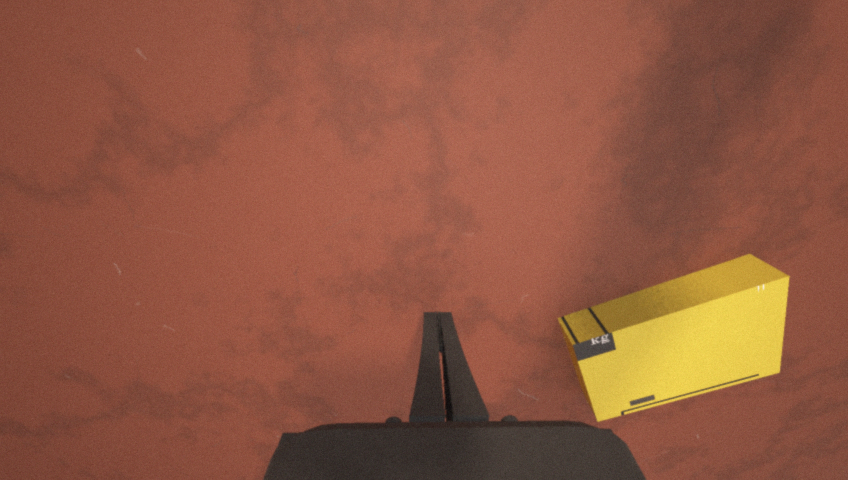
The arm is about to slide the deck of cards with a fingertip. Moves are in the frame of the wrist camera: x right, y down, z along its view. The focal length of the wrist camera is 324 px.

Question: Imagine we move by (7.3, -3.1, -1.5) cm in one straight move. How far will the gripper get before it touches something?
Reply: All the way
